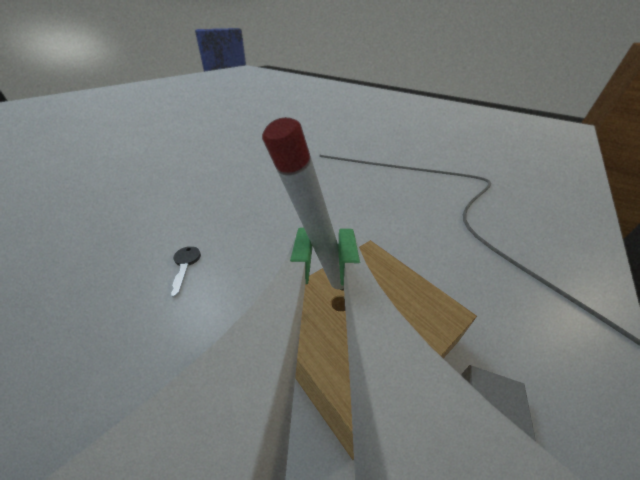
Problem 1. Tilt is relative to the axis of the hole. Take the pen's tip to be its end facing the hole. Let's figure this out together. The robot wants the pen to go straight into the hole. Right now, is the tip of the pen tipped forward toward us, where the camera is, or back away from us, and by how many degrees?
Back away from us, 19 degrees.

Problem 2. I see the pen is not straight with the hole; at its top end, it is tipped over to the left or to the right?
It is tipped to the left.

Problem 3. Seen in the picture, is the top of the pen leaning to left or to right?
left

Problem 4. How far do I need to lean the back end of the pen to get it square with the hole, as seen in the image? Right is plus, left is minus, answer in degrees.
11°

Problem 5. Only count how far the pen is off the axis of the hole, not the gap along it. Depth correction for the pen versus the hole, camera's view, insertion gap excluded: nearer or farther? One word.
nearer

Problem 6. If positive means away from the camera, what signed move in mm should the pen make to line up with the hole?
-1.6 mm
